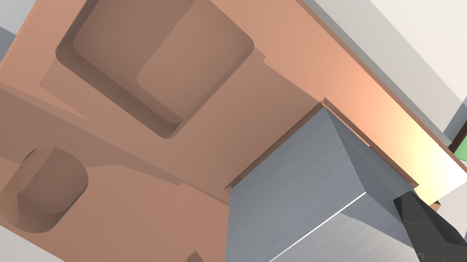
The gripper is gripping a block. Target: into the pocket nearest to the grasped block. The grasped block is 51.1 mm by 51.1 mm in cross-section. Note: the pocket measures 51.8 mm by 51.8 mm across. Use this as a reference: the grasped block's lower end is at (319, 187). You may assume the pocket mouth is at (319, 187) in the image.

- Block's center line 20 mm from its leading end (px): (329, 221)
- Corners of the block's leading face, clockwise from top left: (230, 189), (324, 105), (411, 185), (315, 251)
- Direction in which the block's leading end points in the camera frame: [0.04, -0.46, 0.88]
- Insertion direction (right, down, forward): [0.05, -0.46, 0.89]

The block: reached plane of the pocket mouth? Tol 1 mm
Yes
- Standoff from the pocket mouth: 0.02 cm
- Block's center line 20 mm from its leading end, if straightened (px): (329, 221)
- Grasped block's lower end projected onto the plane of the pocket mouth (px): (319, 187)

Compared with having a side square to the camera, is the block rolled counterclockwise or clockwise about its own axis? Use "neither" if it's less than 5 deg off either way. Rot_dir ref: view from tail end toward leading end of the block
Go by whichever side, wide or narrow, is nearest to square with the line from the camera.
Counterclockwise

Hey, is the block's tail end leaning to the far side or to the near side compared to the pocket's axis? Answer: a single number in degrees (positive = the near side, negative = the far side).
0

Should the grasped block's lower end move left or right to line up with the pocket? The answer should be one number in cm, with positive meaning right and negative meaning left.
0.00
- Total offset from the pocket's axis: 0.00 cm
